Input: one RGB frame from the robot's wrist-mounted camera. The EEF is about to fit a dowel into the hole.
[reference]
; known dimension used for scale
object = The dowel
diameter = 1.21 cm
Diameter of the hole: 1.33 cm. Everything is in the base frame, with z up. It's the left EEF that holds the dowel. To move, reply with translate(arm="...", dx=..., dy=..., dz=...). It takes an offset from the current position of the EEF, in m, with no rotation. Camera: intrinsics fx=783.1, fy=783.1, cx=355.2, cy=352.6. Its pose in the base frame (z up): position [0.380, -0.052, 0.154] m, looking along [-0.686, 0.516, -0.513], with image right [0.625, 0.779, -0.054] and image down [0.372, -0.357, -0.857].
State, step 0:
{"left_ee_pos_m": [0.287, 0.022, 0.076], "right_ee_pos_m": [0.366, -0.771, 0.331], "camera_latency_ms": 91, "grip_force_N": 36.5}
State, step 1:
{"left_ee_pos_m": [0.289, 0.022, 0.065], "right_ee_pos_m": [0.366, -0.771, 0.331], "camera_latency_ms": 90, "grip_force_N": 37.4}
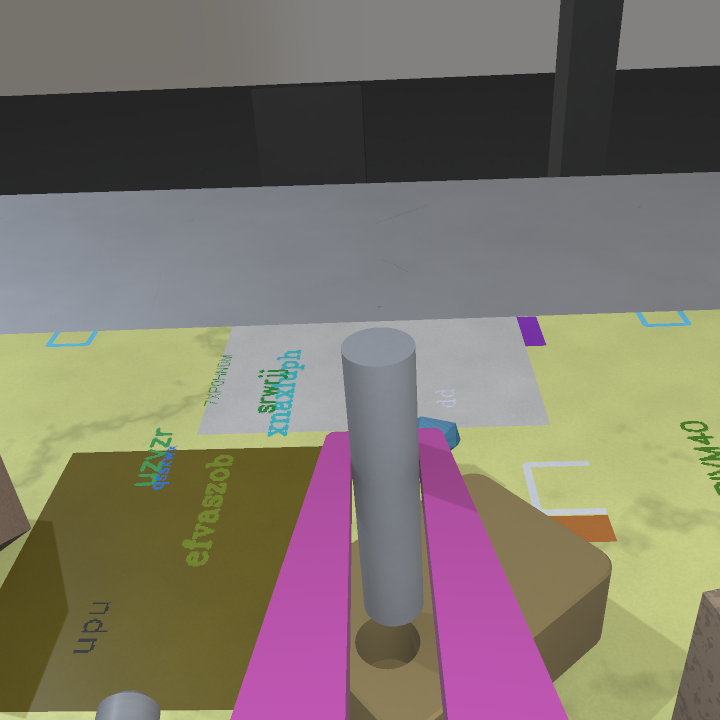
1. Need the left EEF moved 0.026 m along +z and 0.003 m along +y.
translate(arm="left", dx=0.000, dy=0.003, dz=0.026)
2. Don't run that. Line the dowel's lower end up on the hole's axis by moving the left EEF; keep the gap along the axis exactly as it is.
translate(arm="left", dx=0.002, dy=-0.004, dz=0.000)
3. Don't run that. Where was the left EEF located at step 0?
[0.287, 0.022, 0.076]
